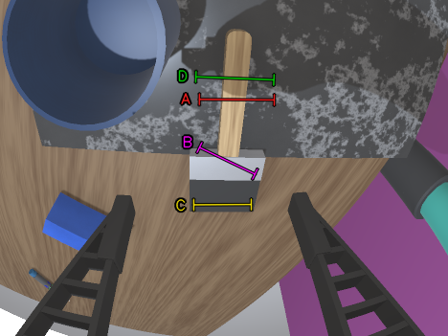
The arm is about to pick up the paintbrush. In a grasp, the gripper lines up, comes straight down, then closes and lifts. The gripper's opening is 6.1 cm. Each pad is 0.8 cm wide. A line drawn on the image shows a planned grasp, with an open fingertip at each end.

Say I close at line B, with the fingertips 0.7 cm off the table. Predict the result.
A finger hits the paintbrush on the way in.
